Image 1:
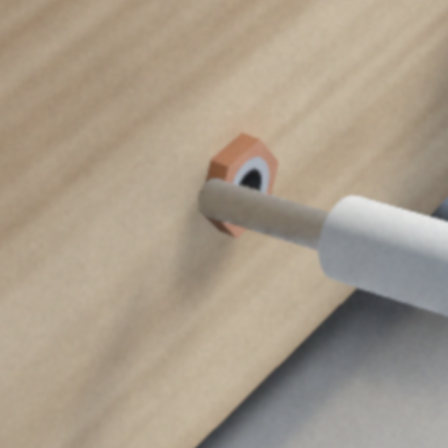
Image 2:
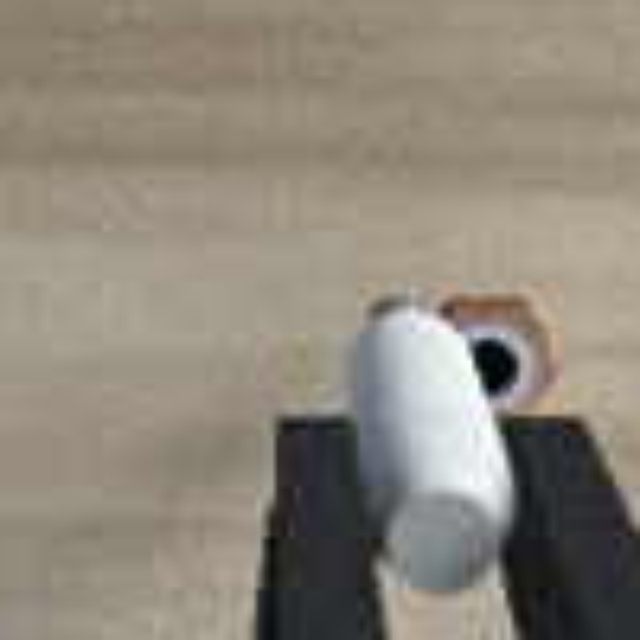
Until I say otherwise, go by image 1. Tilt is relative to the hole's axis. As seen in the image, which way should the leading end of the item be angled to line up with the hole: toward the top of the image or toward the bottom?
top

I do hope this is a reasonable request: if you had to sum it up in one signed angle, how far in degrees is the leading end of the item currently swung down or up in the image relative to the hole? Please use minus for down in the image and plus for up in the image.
-3°

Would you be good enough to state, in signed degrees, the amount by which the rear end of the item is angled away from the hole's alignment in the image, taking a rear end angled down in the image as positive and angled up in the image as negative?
-3°

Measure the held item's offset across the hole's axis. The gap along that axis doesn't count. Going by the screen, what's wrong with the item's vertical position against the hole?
It's low

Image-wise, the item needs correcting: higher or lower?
Higher

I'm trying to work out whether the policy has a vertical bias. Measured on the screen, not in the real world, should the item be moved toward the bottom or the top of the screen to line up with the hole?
Top

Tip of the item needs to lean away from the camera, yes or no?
No

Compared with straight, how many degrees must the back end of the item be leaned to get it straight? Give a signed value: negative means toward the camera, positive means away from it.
+6°

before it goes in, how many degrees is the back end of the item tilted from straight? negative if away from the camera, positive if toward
+6°

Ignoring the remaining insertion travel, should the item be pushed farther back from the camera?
Yes.

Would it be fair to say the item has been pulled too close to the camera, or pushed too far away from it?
pulled
